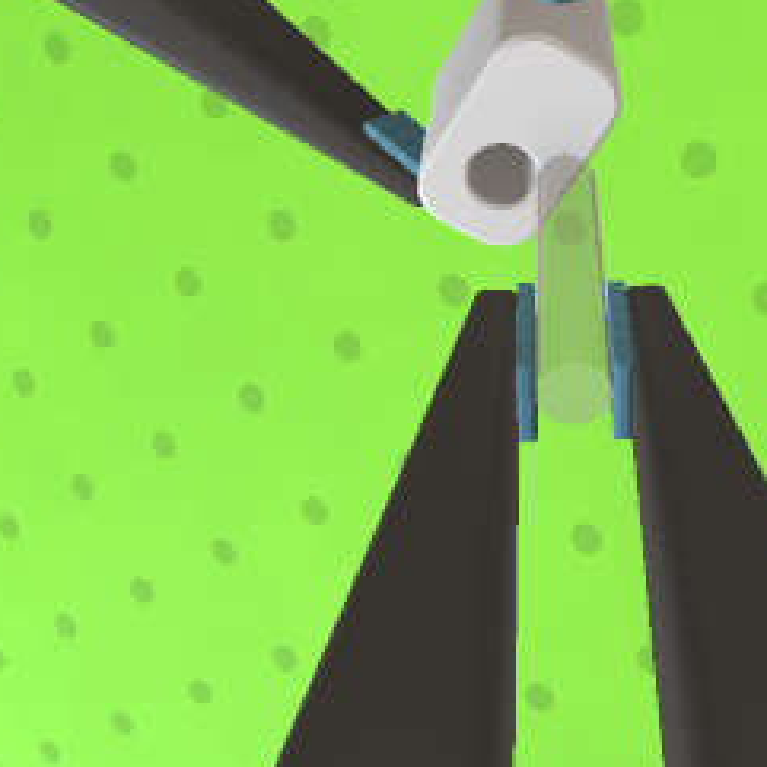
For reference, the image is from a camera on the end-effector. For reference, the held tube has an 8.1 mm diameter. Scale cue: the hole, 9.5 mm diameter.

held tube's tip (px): (565, 178)
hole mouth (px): (503, 176)
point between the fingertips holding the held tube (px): (571, 319)
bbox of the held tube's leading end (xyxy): [539, 155, 592, 201]
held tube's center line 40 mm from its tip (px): (572, 354)
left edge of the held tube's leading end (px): (539, 178)
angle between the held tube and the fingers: 0°
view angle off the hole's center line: 28°
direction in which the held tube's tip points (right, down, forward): [-0.05, -0.57, 0.82]
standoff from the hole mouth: 0.8 mm
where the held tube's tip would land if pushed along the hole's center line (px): (565, 175)
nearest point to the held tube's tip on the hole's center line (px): (502, 179)
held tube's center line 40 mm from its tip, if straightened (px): (573, 354)
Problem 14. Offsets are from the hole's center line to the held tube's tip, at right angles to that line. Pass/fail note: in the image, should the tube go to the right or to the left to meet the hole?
To the left
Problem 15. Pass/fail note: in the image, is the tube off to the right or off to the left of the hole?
Off to the right
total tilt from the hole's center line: 0°
